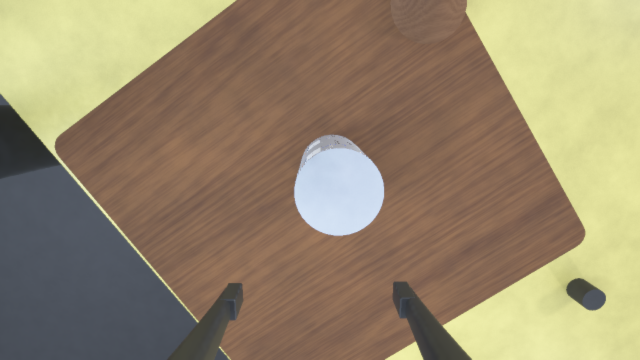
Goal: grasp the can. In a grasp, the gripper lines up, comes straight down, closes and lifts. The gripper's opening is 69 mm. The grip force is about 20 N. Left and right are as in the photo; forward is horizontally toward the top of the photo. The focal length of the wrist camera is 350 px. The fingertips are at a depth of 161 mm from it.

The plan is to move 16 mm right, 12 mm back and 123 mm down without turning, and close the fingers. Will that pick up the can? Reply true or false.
false

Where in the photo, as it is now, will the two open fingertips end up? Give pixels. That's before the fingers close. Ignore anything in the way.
[295, 226] and [379, 226]

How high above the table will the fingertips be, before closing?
100 mm

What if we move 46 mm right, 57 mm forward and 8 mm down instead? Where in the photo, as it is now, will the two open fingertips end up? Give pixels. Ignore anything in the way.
[342, 166] and [495, 165]

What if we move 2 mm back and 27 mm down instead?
[253, 269] and [381, 268]
